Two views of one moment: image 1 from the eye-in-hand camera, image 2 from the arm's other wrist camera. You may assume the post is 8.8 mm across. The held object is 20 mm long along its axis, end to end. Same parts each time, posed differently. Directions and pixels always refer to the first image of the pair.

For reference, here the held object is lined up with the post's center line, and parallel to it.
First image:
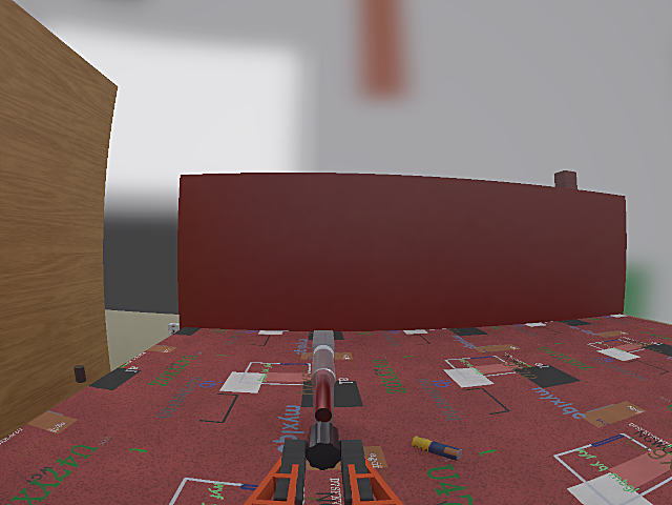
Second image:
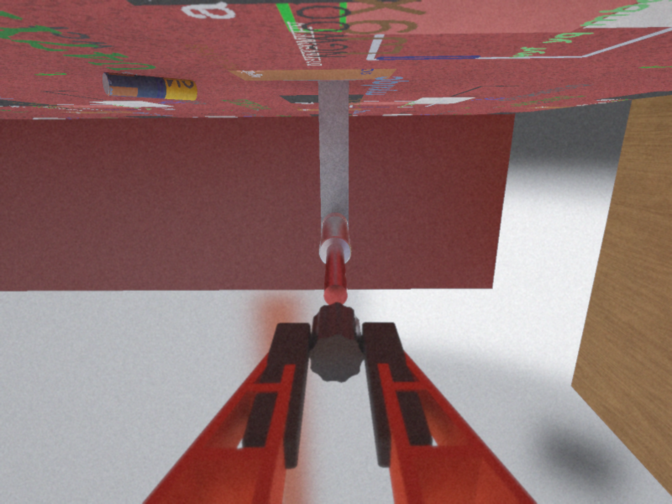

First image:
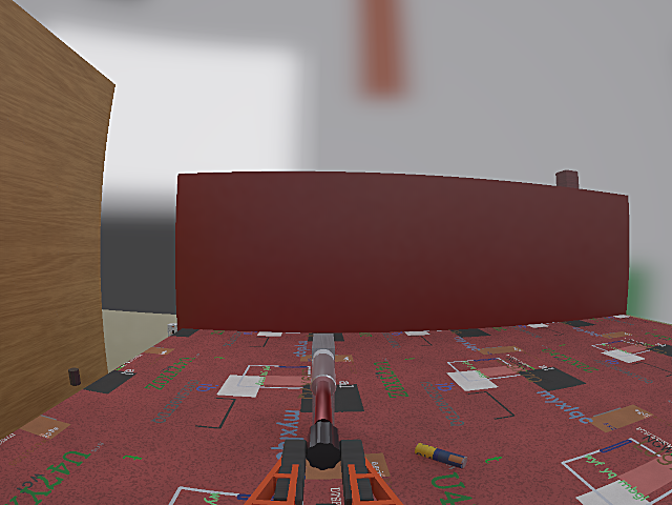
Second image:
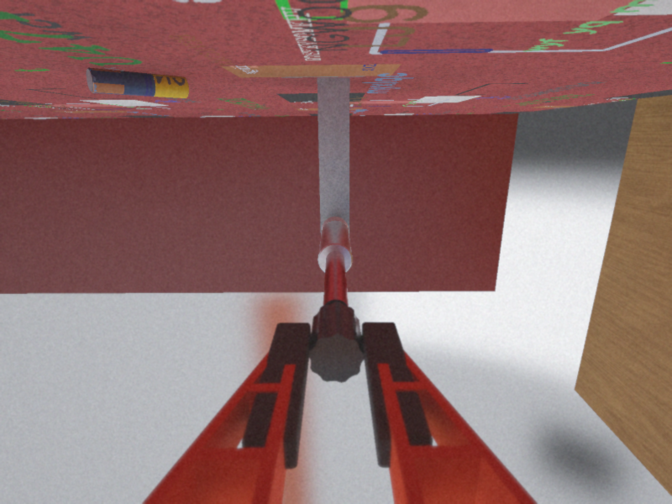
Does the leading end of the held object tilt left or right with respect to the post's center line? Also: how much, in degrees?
0 deg
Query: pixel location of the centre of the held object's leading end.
(323, 434)
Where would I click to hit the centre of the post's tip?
(323, 426)
